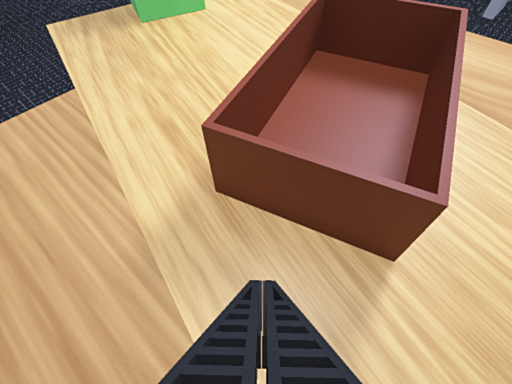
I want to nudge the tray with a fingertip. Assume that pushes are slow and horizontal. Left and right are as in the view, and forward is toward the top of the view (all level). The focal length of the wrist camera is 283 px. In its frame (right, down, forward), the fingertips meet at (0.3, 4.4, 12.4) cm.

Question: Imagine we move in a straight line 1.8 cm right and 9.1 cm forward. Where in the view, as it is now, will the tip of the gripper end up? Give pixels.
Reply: (289, 145)

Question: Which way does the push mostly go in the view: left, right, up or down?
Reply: up

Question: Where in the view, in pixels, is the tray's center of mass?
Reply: (348, 103)

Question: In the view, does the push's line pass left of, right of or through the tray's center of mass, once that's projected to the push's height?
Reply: Left of it

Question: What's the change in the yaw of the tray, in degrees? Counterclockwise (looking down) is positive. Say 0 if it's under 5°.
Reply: -9
